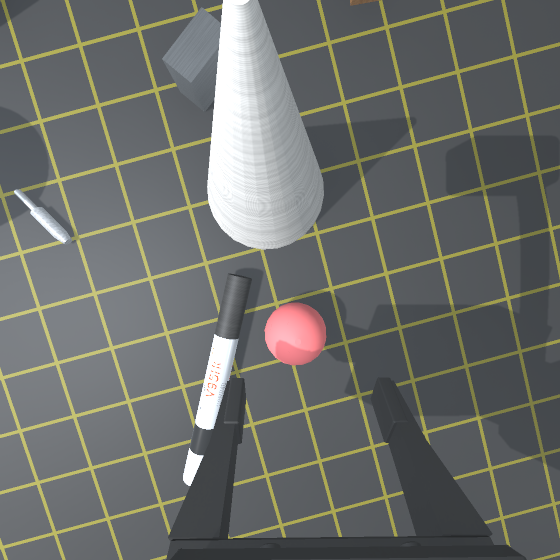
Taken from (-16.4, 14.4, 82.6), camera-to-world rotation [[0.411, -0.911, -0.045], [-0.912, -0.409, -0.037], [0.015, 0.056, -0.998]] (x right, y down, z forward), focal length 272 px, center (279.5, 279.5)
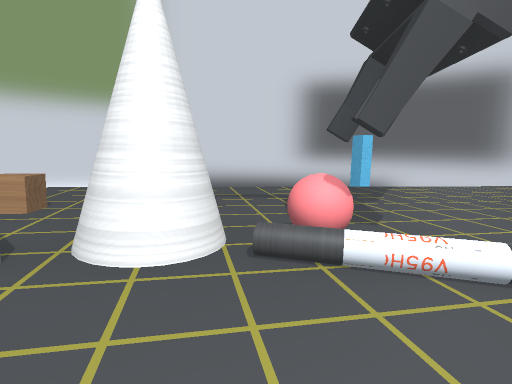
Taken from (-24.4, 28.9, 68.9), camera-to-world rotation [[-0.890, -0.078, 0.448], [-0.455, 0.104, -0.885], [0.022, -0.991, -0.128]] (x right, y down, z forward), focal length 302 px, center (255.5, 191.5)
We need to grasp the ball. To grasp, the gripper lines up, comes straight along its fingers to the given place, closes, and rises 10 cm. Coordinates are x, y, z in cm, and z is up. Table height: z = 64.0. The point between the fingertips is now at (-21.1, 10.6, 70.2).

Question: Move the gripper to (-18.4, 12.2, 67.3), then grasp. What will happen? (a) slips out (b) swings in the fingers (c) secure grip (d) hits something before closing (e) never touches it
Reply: a
